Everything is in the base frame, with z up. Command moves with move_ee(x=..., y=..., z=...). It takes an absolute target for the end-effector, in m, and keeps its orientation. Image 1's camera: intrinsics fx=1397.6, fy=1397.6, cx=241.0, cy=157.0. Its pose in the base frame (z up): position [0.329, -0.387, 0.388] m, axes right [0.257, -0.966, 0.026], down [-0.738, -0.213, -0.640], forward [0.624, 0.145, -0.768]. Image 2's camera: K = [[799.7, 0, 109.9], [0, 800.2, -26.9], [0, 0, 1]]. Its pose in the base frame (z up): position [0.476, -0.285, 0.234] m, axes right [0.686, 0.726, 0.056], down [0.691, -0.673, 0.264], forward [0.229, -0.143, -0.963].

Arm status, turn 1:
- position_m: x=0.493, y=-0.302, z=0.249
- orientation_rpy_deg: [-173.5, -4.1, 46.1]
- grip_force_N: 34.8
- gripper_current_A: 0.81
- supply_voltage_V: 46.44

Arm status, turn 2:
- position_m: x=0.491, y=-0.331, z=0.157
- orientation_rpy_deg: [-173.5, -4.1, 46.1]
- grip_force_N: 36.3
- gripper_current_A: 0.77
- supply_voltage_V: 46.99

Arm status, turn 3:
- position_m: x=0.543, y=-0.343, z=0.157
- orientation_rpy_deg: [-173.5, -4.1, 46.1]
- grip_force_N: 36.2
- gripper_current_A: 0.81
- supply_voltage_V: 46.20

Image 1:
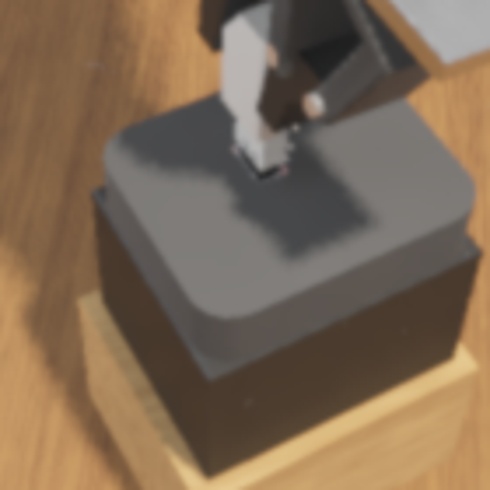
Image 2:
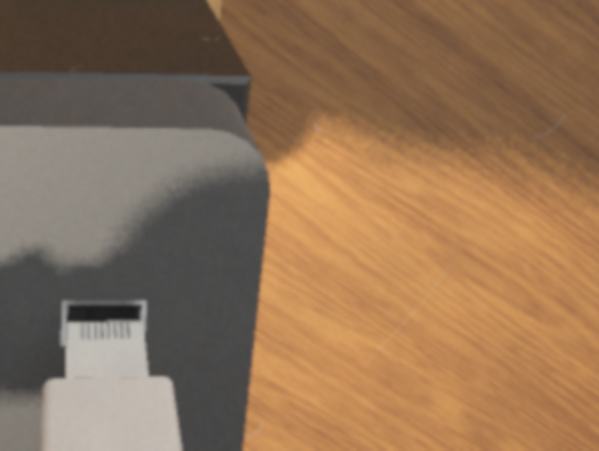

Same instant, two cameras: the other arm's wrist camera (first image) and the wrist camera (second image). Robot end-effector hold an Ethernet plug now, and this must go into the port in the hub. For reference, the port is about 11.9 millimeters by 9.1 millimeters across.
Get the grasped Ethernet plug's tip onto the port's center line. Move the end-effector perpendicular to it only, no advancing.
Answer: move_ee(x=0.543, y=-0.343, z=0.157)
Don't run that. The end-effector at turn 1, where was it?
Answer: x=0.493, y=-0.302, z=0.249
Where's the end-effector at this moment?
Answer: x=0.543, y=-0.343, z=0.157
